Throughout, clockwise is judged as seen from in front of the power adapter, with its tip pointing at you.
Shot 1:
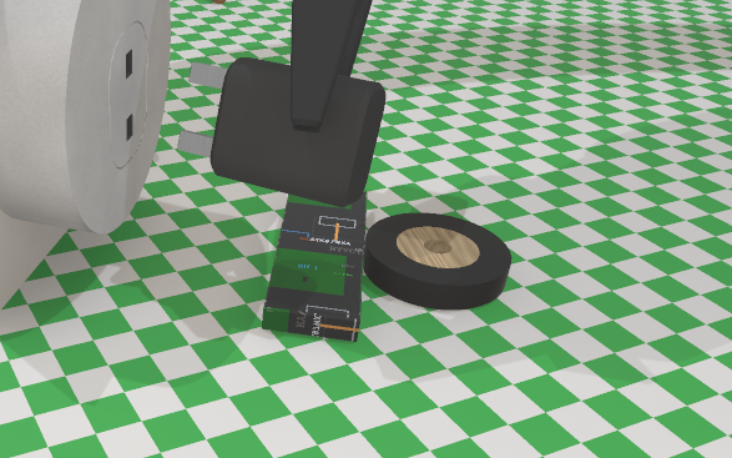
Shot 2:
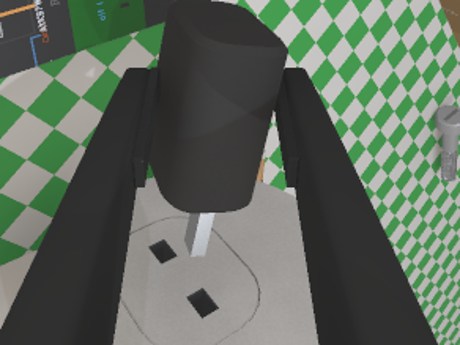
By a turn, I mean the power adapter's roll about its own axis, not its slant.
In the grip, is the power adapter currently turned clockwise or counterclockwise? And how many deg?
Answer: clockwise, 19 deg

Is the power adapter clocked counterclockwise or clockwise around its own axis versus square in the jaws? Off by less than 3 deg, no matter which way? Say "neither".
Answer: clockwise
